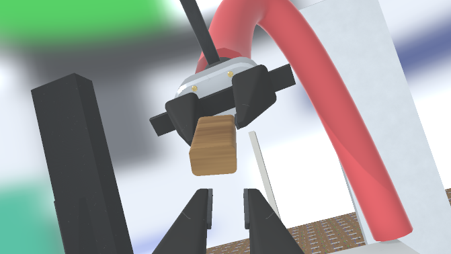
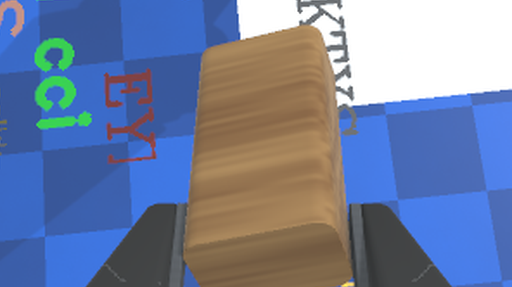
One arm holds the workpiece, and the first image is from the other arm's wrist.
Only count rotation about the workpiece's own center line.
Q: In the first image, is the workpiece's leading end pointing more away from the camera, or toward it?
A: Toward

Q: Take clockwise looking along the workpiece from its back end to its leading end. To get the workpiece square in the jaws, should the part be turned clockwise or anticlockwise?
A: Clockwise

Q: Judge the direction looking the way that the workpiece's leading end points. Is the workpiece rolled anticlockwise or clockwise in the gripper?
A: Anticlockwise

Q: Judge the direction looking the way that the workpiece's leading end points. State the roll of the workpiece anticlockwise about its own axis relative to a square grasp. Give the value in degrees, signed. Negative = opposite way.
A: +17

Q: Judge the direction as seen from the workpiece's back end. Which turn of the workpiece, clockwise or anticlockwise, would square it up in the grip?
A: Clockwise
